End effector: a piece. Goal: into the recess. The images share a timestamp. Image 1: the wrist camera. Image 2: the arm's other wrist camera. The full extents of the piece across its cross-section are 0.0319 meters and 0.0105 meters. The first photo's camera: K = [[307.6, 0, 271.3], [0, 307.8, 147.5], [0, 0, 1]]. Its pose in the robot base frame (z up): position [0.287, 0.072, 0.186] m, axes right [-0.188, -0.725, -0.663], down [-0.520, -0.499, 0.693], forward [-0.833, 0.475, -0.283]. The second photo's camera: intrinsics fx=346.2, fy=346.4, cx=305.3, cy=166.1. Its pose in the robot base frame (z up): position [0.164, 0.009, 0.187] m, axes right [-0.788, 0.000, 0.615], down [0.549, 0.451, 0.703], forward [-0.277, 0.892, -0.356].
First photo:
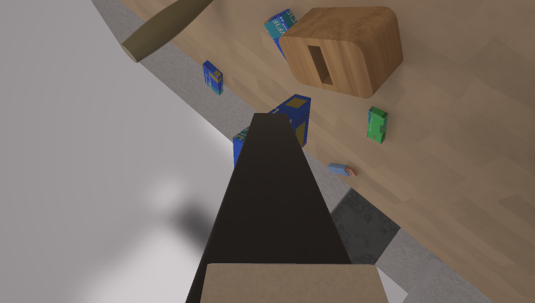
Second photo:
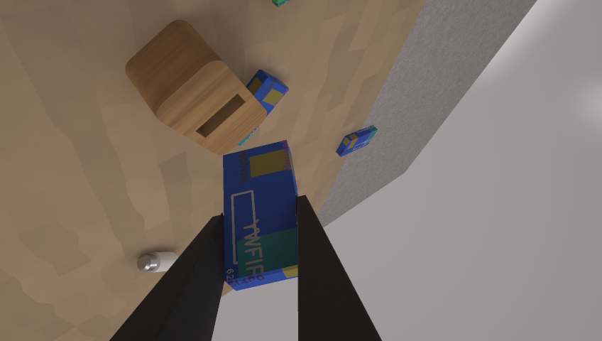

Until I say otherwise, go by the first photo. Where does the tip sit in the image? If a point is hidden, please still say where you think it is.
[301, 118]

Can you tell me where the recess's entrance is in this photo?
[320, 65]

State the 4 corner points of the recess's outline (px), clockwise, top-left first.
[307, 45], [319, 46], [333, 85], [321, 83]

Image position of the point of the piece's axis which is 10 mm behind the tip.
[294, 125]

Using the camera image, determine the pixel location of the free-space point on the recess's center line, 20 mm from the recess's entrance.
[302, 83]

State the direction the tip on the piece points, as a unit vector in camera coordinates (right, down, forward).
[0.52, -0.45, 0.73]

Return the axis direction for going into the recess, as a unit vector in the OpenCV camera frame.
[0.66, -0.69, 0.28]

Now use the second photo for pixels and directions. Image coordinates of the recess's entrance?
[221, 116]

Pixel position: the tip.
[257, 152]

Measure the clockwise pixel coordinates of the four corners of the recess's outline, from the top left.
[195, 131], [237, 93], [245, 101], [205, 137]

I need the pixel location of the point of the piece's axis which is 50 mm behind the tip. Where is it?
[266, 244]

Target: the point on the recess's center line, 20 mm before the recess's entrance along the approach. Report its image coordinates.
[239, 139]

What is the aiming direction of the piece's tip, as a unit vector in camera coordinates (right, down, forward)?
[-0.16, -0.78, 0.61]

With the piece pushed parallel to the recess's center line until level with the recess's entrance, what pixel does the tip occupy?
[211, 96]

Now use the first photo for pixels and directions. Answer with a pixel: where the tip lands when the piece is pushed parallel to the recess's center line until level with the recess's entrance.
[343, 75]

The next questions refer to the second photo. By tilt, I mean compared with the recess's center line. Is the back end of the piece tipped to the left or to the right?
left

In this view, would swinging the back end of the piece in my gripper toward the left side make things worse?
Yes

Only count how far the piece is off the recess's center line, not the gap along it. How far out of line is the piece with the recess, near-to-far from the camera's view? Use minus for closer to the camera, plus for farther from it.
-18.9 mm

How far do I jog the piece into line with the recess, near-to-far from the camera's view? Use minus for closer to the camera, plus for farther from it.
+18.9 mm

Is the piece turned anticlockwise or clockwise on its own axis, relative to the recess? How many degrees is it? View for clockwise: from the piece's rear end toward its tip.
clockwise, 13 degrees

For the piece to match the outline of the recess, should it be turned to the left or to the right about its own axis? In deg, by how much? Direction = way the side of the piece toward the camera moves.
left, 13 degrees

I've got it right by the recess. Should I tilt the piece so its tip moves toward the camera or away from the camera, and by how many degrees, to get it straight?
Tip toward the camera, 18°

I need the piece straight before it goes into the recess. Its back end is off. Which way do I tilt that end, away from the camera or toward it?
Away from the camera.
